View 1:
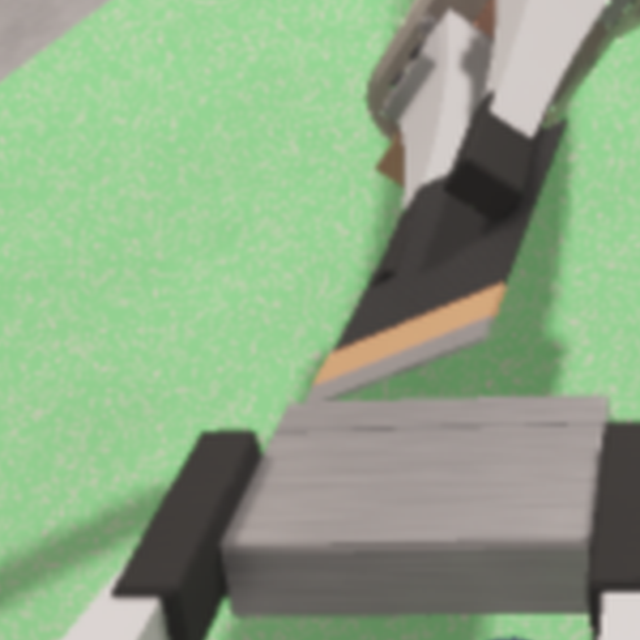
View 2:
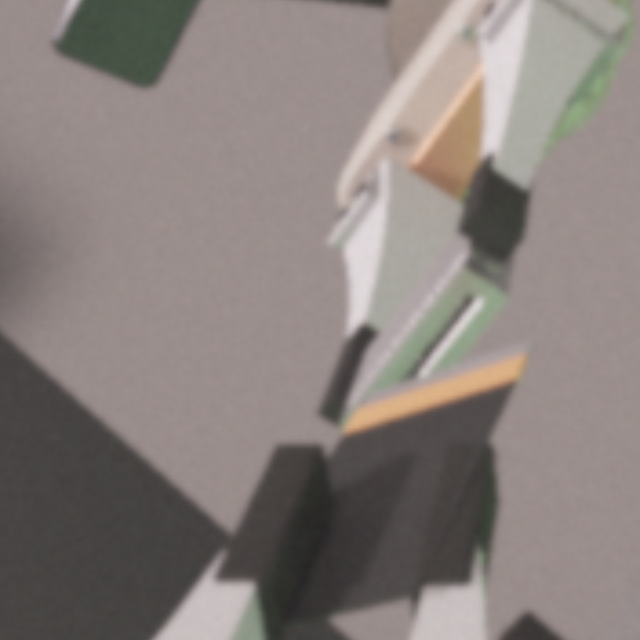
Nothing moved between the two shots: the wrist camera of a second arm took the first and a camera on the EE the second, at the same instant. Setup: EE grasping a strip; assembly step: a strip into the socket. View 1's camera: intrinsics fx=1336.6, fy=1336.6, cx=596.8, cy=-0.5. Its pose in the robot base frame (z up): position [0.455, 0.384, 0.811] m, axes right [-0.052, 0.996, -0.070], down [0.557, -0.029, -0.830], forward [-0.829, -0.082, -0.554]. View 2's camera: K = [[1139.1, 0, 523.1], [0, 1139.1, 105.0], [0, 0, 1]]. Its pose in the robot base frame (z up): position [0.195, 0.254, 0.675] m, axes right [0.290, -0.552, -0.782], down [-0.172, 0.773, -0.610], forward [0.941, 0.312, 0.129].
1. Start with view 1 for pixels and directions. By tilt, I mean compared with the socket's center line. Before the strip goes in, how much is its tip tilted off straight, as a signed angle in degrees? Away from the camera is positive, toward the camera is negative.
+11°
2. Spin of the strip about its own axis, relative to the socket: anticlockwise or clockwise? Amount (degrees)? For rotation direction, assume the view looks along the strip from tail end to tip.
27° clockwise
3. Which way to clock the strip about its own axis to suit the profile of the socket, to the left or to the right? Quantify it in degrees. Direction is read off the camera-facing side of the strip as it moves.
27° right
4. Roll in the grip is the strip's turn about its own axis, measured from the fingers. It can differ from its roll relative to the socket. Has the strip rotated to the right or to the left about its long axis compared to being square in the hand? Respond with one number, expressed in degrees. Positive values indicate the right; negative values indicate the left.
+24
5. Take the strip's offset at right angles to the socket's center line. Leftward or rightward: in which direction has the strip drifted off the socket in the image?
Leftward
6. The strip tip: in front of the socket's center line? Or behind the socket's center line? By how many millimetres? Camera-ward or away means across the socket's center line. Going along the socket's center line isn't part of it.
4.6 mm behind
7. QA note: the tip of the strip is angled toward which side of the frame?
Left
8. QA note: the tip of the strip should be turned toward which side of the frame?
Right
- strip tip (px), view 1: [390, 375]
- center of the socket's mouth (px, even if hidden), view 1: [450, 431]
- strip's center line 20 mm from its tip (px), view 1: [436, 274]
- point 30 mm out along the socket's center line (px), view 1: [488, 296]
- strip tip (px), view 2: [449, 369]
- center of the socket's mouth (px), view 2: [421, 364]
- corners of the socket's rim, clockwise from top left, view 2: [469, 294], [478, 301], [376, 430], [366, 425]
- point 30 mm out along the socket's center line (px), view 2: [388, 484]
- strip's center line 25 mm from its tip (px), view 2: [388, 476]
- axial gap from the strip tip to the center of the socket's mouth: 13.0 mm
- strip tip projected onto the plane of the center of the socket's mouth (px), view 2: [460, 324]
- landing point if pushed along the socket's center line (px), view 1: [366, 440]
